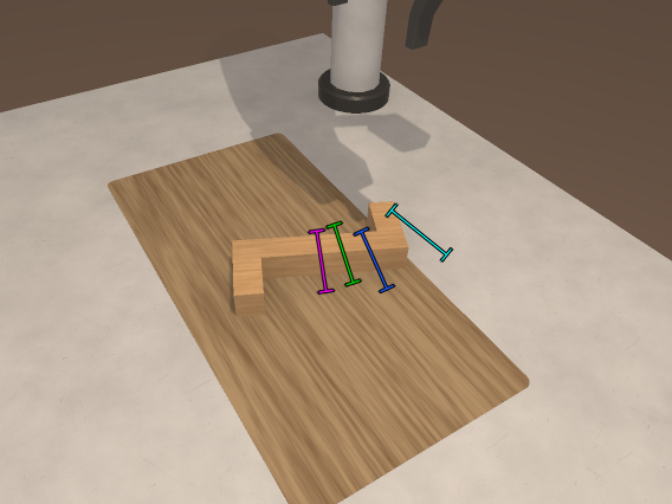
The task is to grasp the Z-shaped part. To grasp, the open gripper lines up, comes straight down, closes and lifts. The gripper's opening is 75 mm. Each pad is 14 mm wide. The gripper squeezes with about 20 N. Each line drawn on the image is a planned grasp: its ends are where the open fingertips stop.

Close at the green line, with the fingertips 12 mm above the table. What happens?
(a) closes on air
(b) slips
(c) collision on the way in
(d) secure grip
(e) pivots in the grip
d
